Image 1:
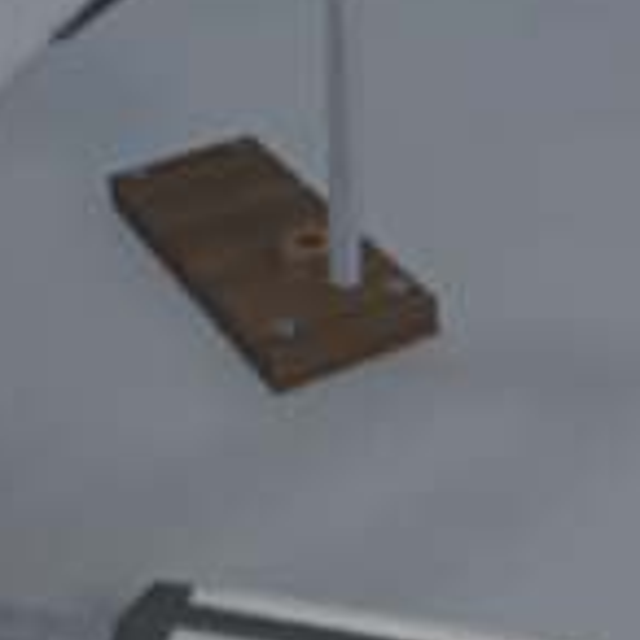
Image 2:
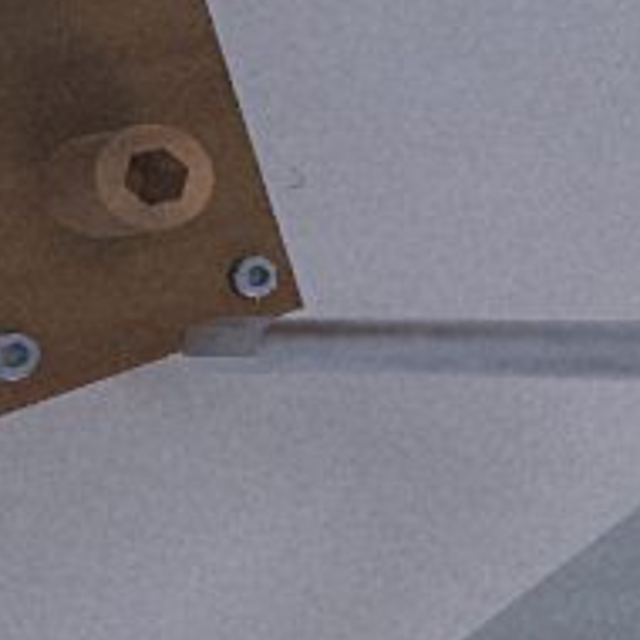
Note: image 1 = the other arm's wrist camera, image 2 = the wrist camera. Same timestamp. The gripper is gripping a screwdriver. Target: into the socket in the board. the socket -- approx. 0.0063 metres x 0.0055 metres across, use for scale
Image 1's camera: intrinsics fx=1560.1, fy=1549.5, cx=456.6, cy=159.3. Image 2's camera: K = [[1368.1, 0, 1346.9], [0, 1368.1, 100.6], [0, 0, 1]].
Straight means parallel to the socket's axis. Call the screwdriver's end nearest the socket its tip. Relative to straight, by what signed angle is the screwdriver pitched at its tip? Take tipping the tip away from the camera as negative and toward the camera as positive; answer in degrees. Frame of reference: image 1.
-5°

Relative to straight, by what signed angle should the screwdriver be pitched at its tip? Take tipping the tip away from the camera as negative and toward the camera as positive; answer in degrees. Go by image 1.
+5°

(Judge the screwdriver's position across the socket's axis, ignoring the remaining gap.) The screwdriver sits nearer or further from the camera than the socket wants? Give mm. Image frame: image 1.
Nearer, 16.7 mm.

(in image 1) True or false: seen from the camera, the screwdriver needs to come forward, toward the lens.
False

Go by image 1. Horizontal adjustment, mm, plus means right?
-5.9 mm

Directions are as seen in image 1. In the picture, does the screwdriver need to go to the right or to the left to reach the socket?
It needs to go to the left.

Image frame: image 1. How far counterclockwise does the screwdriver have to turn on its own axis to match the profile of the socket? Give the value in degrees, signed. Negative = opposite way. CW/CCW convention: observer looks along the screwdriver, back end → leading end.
-2

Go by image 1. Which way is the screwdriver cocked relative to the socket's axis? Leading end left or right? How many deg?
4° left

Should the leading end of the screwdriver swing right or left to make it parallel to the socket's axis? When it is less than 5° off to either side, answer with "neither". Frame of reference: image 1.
neither

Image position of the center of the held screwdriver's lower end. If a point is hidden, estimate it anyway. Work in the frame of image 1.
(345, 279)

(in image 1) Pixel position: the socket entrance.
(309, 241)

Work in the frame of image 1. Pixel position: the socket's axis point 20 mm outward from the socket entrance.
(299, 148)

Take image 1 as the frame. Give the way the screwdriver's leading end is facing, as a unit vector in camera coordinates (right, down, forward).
[-0.03, 0.84, 0.55]

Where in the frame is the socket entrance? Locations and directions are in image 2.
(156, 176)

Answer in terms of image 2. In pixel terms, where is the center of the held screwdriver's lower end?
(207, 344)

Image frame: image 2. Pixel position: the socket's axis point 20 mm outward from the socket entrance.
(302, 152)

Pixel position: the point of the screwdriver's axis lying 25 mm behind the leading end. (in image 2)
(404, 347)

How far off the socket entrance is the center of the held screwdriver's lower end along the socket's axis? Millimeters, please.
1.5 mm

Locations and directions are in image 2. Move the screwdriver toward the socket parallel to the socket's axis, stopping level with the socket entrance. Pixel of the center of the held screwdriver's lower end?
(196, 345)

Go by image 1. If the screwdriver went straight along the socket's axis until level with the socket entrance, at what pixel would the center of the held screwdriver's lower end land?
(346, 286)
